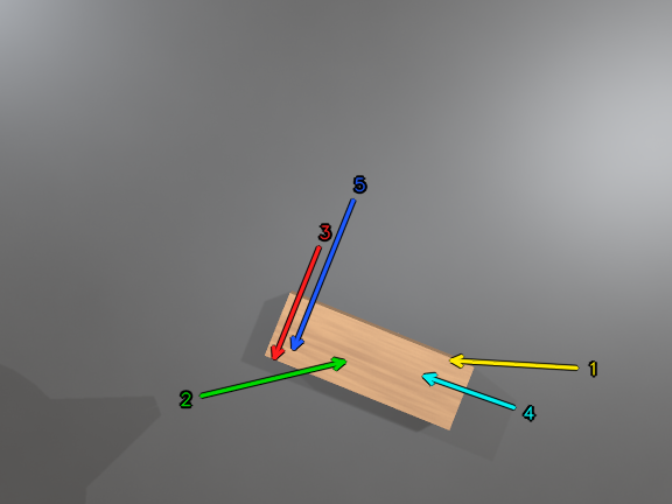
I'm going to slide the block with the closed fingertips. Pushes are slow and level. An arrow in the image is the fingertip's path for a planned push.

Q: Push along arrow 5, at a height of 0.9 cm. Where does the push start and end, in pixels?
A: From (353, 200) to (293, 348)

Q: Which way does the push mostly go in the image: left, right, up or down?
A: down

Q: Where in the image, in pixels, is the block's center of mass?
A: (368, 357)

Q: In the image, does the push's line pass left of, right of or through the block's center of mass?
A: Left of it

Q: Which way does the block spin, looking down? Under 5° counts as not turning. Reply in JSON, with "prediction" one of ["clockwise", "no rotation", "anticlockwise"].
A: {"prediction": "anticlockwise"}
